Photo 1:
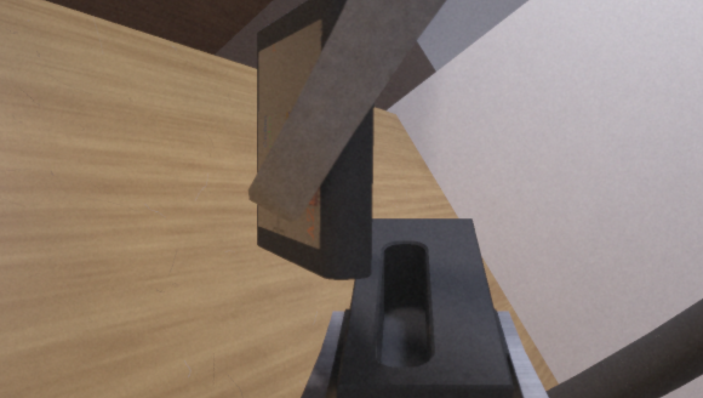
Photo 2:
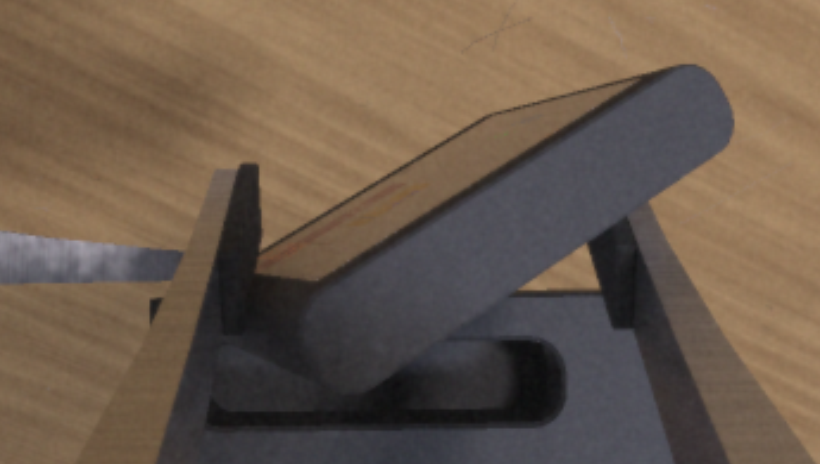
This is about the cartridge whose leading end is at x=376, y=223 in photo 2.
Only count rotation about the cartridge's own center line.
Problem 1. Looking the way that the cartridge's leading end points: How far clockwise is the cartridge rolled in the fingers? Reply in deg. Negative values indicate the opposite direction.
-29
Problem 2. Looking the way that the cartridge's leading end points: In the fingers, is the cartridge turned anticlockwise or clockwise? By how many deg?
29 degrees anticlockwise
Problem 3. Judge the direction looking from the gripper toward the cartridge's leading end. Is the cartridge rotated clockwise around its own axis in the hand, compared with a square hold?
no
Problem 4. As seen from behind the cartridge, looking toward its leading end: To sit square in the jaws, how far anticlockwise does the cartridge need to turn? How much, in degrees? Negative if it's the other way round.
-29
